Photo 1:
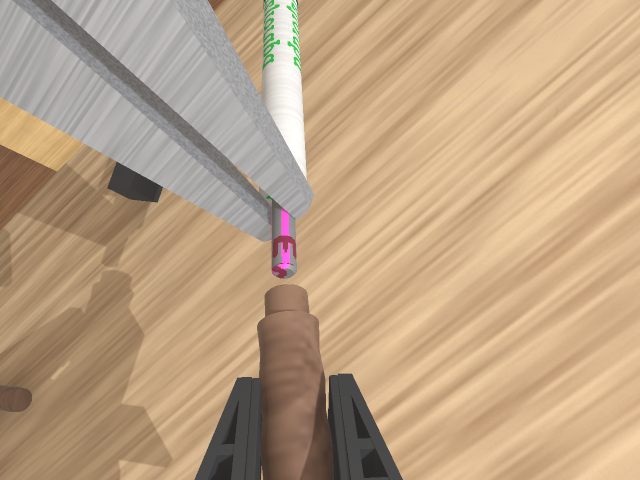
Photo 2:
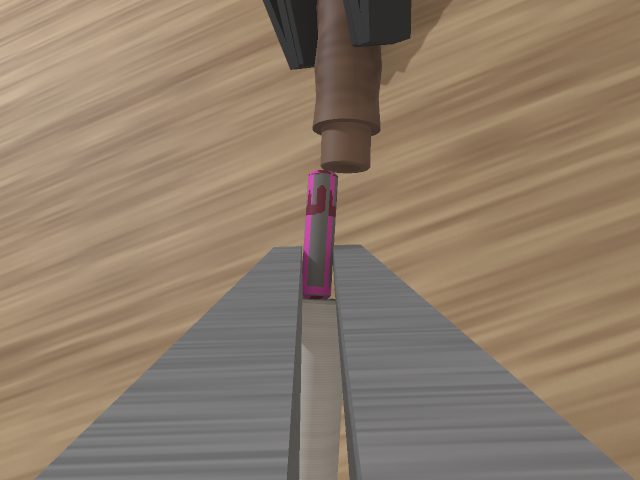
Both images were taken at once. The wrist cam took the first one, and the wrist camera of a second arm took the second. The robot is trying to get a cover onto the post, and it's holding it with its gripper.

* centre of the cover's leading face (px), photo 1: x=286, y=295
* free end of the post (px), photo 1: x=284, y=273
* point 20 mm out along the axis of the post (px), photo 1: x=285, y=351
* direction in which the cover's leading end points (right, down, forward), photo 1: [-0.09, -0.80, 0.59]
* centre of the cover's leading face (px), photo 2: x=345, y=168
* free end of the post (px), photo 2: x=323, y=172
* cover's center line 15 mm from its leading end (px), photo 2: x=347, y=100
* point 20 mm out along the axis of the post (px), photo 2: x=329, y=77
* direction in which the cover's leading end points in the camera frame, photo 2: [-0.03, 1.00, -0.09]
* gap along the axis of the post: 2.1 mm
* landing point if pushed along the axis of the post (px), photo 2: x=344, y=177
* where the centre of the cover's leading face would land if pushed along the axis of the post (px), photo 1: x=285, y=287

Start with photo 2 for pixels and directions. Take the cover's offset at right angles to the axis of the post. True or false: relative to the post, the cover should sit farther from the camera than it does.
False

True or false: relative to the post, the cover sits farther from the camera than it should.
True

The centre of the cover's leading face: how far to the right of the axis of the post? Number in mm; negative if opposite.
4.5

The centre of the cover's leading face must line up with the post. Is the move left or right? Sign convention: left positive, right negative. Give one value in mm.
4.5

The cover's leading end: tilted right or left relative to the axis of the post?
right

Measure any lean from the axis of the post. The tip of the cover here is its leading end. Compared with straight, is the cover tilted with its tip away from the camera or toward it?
It's tilted with its tip toward the camera.

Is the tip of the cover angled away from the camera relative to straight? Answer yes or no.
no

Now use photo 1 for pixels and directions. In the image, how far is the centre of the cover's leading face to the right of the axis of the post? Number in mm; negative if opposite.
0.4
